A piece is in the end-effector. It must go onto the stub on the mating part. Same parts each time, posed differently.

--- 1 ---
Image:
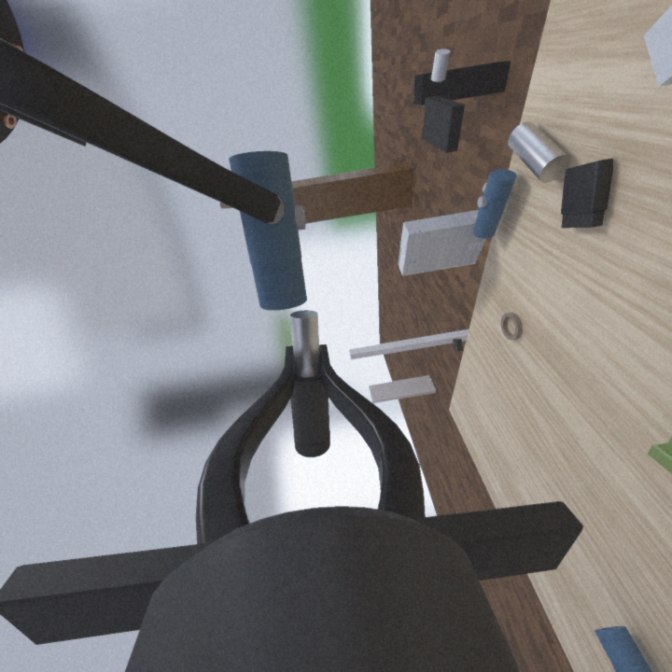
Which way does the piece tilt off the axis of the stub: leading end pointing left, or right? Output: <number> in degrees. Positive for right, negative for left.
4.3
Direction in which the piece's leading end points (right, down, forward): [0.10, 0.92, 0.39]

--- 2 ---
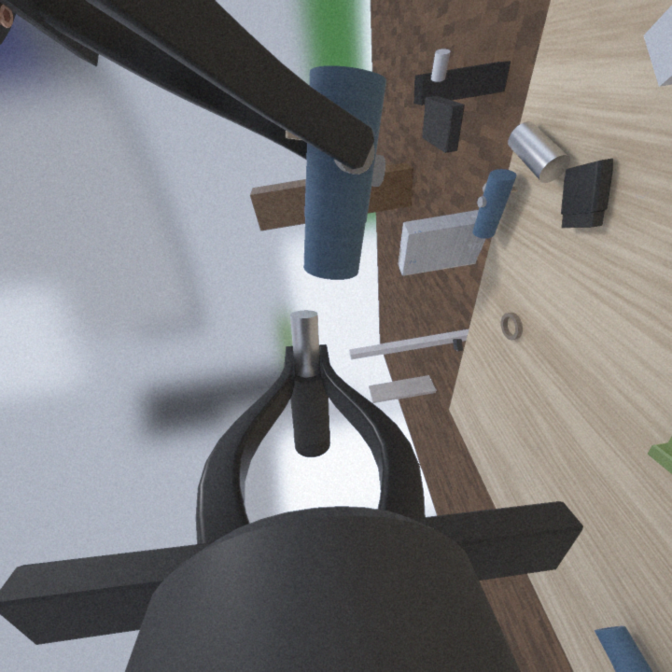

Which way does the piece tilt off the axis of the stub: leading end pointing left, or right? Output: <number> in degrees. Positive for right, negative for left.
-5.9
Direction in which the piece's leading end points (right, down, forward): [-0.09, 0.85, 0.52]

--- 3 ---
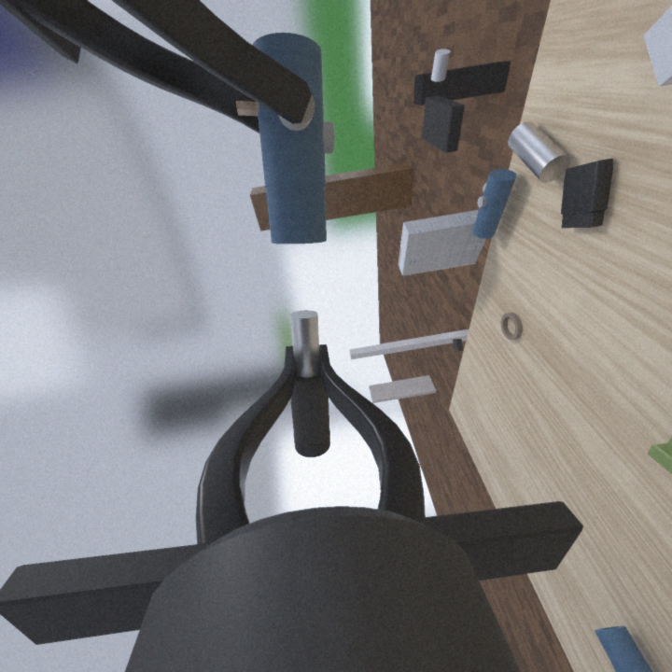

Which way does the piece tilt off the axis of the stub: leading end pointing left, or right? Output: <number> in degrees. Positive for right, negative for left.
0.0
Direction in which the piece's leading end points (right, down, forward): [0.02, 0.93, 0.38]

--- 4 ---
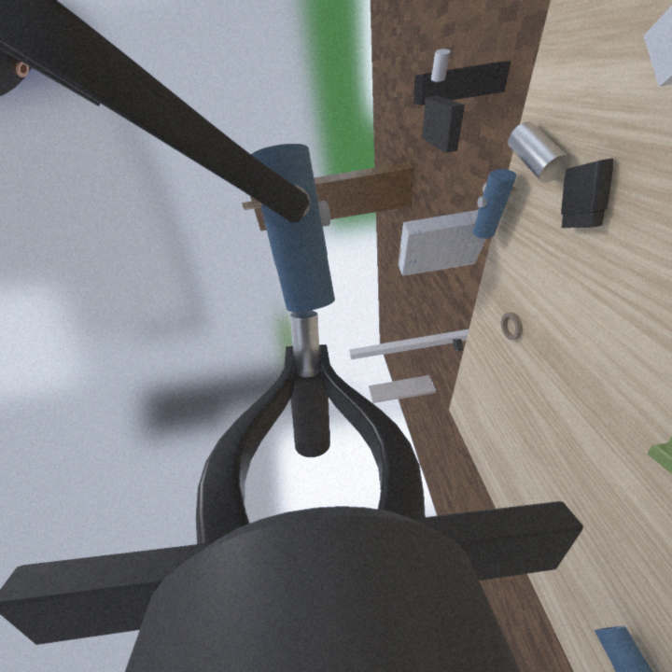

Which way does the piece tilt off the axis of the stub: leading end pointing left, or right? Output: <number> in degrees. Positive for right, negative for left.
8.5
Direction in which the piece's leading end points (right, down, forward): [0.17, 0.92, 0.34]
